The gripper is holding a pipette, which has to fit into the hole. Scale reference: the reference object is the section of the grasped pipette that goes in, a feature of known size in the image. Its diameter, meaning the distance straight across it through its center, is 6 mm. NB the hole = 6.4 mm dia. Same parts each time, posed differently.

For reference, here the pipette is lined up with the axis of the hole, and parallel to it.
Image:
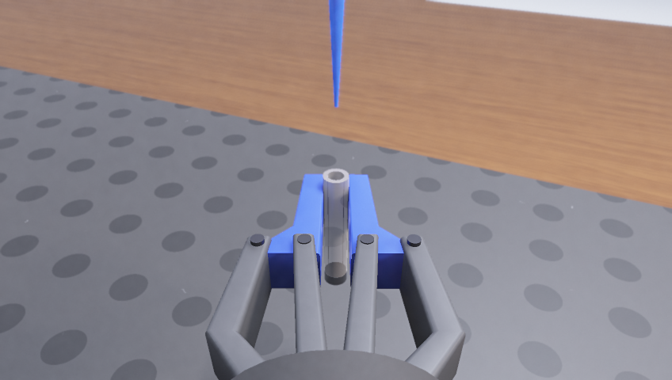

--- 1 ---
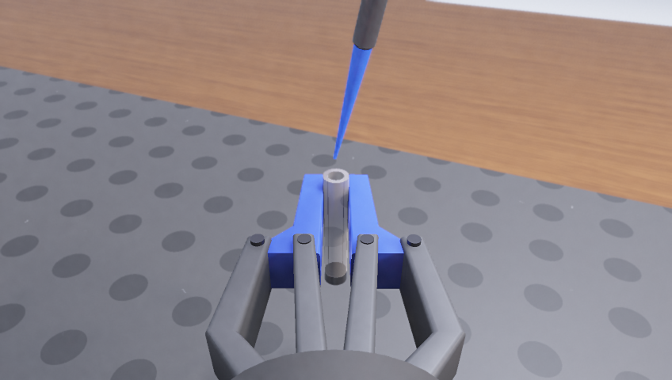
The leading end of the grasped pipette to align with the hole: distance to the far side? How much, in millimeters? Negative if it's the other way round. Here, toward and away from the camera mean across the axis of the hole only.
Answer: -6
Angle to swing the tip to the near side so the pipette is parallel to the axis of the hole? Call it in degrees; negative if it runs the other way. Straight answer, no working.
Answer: +11
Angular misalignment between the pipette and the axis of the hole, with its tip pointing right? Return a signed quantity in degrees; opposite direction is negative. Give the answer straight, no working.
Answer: -11
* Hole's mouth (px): [335, 175]
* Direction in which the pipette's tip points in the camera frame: [-0.19, 0.69, 0.70]

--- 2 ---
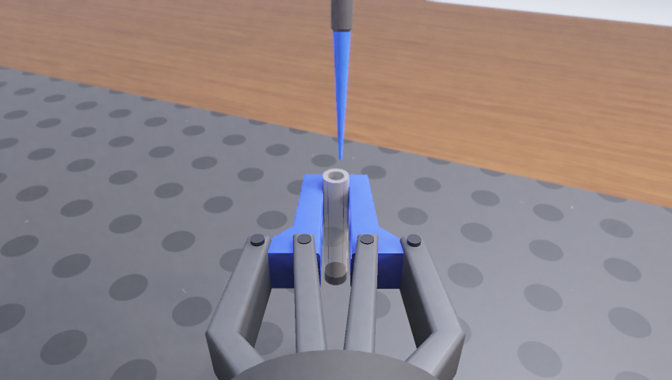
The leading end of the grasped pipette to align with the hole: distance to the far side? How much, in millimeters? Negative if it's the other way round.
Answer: -8
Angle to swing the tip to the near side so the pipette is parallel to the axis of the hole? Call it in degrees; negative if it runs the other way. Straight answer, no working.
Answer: -8
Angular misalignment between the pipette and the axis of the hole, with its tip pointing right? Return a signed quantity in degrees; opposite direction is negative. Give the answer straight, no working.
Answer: 0
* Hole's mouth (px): [335, 175]
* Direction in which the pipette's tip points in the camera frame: [-0.01, 0.90, 0.44]

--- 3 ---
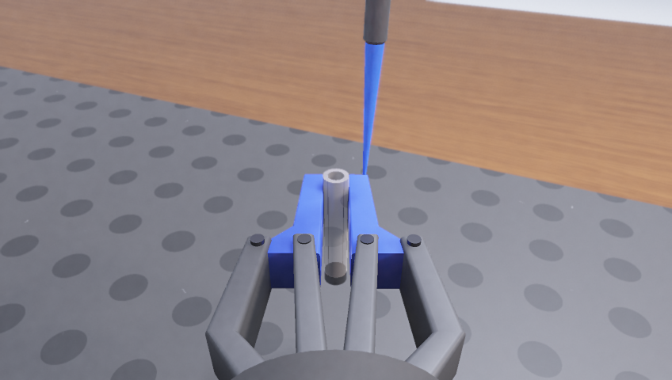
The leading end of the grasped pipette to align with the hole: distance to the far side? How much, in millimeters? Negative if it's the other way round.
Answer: +4
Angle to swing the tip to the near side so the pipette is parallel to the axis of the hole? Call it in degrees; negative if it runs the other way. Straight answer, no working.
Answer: -1
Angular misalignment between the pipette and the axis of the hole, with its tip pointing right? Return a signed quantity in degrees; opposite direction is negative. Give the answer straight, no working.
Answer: -2
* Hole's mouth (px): [335, 175]
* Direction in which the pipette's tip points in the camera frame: [-0.03, 0.84, 0.55]

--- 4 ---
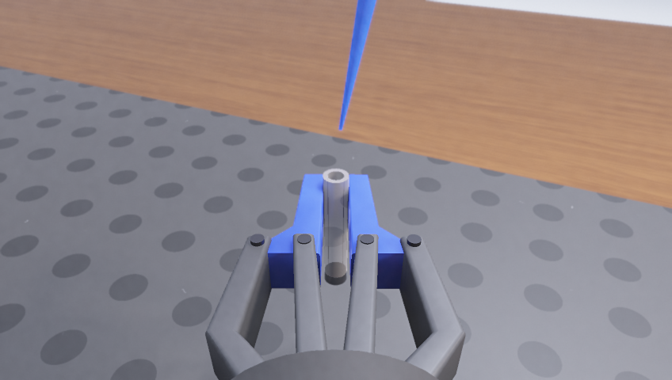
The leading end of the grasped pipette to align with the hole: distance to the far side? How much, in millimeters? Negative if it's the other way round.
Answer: +2
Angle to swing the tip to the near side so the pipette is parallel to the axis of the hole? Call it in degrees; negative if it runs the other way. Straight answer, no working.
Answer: -4
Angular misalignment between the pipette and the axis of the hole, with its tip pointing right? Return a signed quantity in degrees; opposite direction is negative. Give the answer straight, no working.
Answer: -10
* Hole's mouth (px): [335, 175]
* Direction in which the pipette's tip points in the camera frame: [-0.18, 0.85, 0.49]

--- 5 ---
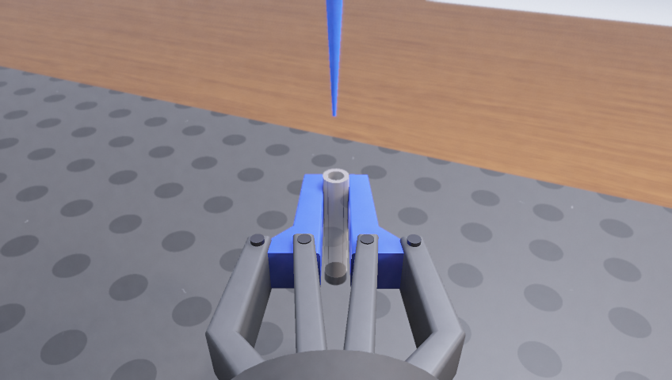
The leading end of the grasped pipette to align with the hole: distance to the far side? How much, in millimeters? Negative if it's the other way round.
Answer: -4
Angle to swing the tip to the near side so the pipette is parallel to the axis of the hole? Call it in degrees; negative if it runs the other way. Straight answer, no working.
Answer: 0
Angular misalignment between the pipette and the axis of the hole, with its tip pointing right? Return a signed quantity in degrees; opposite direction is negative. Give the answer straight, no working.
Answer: 0
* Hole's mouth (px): [335, 175]
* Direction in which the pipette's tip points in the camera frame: [0.00, 0.83, 0.56]

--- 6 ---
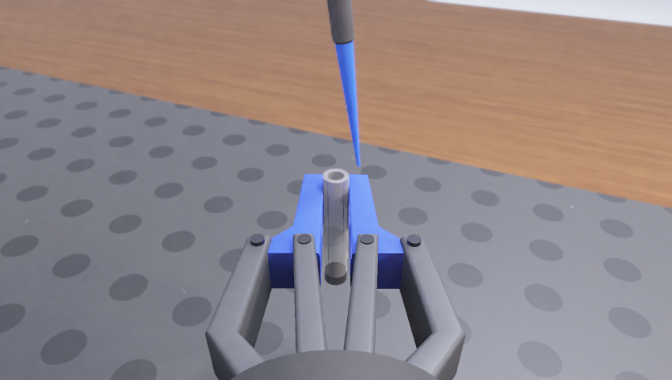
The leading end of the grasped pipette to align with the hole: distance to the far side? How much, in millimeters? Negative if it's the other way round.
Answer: -6
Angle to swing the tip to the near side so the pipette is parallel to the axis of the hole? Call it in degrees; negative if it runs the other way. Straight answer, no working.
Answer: 0
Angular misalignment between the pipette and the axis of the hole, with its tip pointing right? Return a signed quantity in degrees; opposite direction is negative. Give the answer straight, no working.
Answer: +8
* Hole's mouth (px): [335, 175]
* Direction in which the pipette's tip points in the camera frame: [0.13, 0.83, 0.55]

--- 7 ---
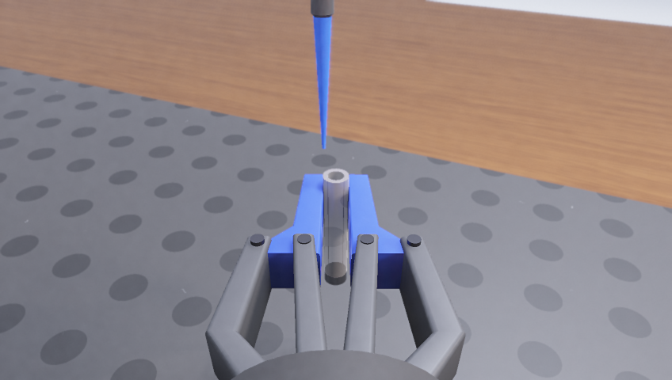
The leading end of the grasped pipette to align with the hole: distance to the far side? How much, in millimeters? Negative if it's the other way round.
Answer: -6
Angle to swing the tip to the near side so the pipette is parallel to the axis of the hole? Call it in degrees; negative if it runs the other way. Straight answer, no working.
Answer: -2
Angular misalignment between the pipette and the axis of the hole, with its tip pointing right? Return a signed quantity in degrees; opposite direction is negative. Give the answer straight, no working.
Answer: 0
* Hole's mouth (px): [335, 175]
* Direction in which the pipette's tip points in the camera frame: [-0.01, 0.85, 0.53]
